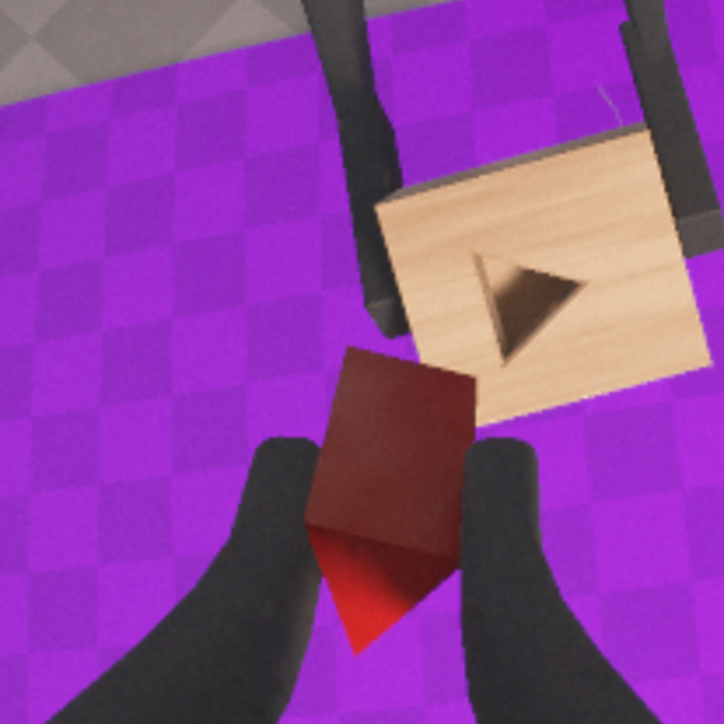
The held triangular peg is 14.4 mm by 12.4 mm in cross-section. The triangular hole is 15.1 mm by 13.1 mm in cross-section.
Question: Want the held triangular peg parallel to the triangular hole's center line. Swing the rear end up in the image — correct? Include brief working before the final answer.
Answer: Tip at (403, 395)
30 mm back along its center line: (382, 536)
If it were straight, that would be at (359, 467)
The difference has a component of 70.4 px down in the image
At about 10.71 px/mm, that's 70.4 / 10.71 = 6.6 mm
Its rear end leans asin(6.6 / 30) = 13° that way, so its tip points up in the image
Final answer: yes
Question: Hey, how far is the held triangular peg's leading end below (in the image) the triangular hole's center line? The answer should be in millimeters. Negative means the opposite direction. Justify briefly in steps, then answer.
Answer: Tip at (403, 395), triangular hole at (518, 300)
Gap along the axis ≈ 42.8 mm
Pushed straight in, it lands at (445, 325)
Its miss has a component of 26.4 px down in the image
Scale that way ≈ 7.43 px/mm
Offset = 26.4 / 7.43 = 3.6 mm
Final answer: +3.6
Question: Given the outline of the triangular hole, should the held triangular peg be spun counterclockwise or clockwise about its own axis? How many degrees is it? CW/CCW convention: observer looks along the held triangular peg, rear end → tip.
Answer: counterclockwise, 1 degree
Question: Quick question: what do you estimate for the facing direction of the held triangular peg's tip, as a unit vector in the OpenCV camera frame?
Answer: [0.01, -0.35, 0.94]
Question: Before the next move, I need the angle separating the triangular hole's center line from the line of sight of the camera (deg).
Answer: 10 degrees
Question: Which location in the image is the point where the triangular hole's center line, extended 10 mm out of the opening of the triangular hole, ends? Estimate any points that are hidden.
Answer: (514, 312)
